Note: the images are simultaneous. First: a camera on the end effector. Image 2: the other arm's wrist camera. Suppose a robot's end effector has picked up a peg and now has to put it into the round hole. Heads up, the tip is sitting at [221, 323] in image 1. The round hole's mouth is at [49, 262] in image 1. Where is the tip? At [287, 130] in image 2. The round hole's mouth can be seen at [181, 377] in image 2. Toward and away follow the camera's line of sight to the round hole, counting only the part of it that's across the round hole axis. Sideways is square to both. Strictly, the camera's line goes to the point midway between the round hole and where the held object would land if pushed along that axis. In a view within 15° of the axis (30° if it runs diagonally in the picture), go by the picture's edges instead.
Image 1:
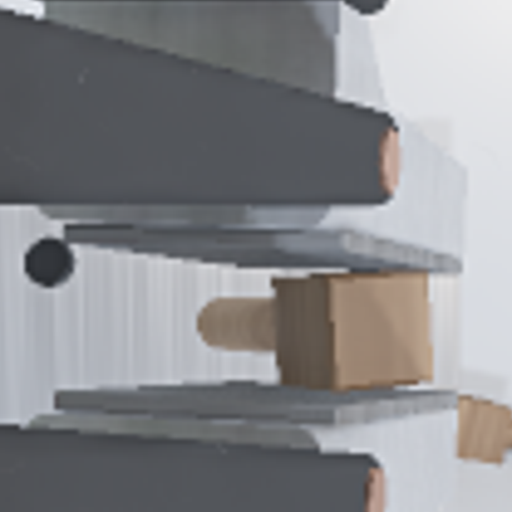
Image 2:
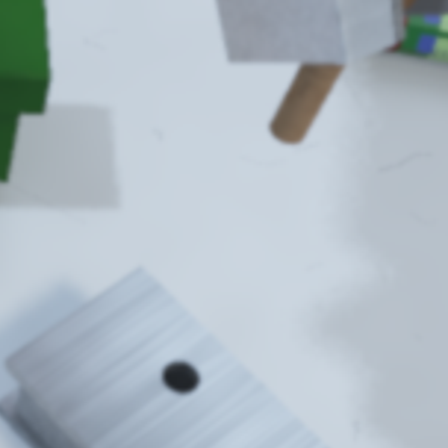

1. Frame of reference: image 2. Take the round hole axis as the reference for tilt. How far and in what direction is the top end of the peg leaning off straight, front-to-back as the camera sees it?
6° away from the camera

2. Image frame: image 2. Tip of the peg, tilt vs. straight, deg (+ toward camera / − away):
6°

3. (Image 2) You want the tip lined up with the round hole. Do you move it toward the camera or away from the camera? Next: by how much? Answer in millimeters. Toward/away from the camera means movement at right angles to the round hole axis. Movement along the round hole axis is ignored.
Toward, 1 mm

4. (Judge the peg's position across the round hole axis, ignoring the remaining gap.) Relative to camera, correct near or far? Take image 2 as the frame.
Near

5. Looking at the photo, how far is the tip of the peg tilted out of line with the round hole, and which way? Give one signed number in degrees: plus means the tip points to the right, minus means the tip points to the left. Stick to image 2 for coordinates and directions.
-4°

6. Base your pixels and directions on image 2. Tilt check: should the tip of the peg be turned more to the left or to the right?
right
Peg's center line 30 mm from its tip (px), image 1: [342, 328]
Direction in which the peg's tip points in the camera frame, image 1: [-0.50, -0.01, 0.87]
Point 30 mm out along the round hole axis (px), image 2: [218, 289]
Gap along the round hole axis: 71 mm
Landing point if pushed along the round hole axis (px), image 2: [182, 372]
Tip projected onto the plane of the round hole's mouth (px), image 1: [45, 255]

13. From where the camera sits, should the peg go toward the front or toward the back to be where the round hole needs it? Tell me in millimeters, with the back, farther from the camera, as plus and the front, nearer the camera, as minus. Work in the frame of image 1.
+1 mm

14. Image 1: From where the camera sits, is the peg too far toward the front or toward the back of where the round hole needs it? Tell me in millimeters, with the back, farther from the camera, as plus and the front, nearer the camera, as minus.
-1 mm
